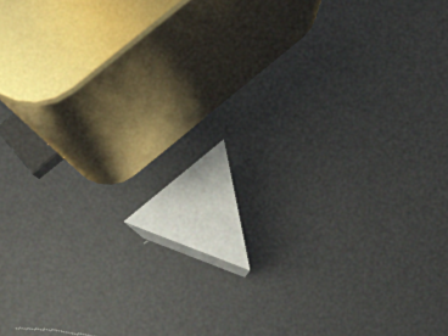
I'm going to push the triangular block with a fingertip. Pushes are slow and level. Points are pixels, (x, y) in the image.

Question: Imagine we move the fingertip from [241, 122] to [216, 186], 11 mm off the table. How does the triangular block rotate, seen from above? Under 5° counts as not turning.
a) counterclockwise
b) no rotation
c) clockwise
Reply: b
